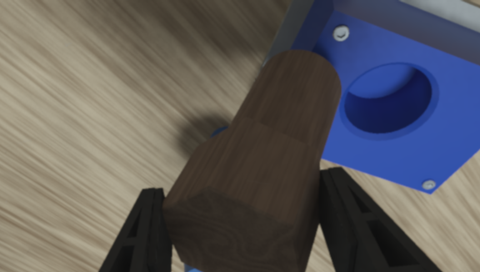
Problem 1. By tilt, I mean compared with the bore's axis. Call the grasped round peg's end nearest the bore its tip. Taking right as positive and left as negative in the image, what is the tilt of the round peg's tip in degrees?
13.6°

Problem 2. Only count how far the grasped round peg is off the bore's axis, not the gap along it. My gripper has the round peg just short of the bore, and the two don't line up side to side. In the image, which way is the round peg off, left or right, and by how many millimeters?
Left, 28.7 mm

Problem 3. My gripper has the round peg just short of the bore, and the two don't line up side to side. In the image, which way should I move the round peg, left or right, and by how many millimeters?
Right, 28.7 mm

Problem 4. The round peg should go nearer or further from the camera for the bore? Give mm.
Further, 18.8 mm.
